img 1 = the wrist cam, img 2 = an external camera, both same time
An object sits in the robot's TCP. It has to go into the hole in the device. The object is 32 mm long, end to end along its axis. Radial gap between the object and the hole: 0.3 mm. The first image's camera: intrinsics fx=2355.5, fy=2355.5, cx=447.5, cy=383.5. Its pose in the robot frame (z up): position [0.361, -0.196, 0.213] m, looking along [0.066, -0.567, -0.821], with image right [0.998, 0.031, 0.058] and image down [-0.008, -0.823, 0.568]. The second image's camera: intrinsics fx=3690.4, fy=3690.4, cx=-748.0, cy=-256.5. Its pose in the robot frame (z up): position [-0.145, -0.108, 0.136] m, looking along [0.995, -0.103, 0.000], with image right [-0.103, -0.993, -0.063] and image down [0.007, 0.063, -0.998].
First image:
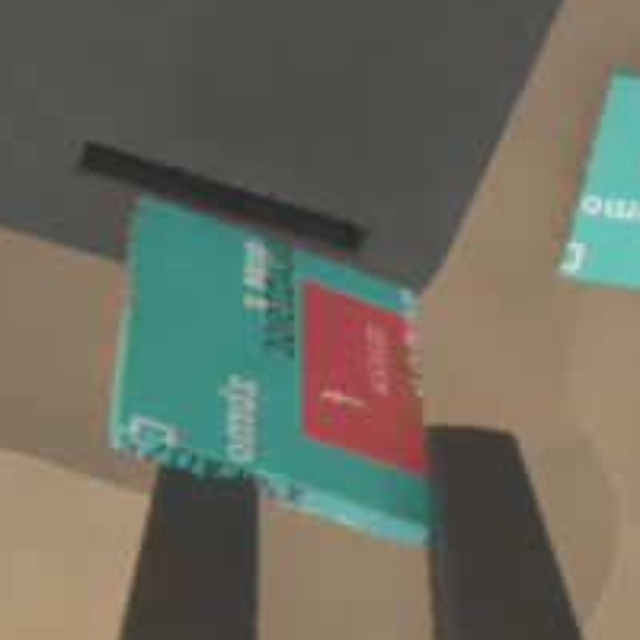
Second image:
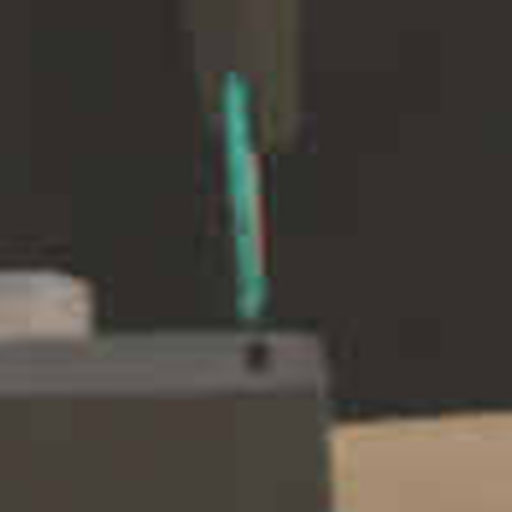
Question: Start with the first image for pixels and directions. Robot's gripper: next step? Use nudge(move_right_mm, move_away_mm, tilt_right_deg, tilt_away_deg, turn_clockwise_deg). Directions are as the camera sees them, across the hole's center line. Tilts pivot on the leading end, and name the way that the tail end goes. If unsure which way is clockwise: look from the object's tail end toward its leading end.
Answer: nudge(-4.2, -1.1, 0, 0, -3)
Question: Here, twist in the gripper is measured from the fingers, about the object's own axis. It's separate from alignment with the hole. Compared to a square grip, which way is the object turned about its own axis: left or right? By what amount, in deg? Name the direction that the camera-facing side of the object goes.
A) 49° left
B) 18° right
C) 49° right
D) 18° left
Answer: B
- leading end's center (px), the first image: (274, 252)
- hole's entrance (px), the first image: (224, 201)
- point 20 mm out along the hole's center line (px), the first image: (219, 332)
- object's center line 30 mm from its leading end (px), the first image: (273, 472)
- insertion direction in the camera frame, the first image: [-0.06, -0.57, 0.82]
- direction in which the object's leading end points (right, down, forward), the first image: [-0.06, -0.57, 0.82]
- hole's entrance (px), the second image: (257, 355)
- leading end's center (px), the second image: (252, 306)
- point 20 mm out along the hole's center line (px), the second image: (248, 212)
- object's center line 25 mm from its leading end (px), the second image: (241, 129)
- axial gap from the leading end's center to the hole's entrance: 6.2 mm
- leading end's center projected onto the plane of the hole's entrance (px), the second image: (255, 350)
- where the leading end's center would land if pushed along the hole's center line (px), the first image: (274, 214)
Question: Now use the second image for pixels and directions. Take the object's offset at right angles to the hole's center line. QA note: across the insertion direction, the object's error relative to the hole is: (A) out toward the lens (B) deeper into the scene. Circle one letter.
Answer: B
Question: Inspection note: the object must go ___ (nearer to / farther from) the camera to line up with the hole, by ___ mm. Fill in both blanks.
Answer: Nearer to, 4.3 mm
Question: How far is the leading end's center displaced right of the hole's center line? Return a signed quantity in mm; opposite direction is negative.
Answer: -0.3
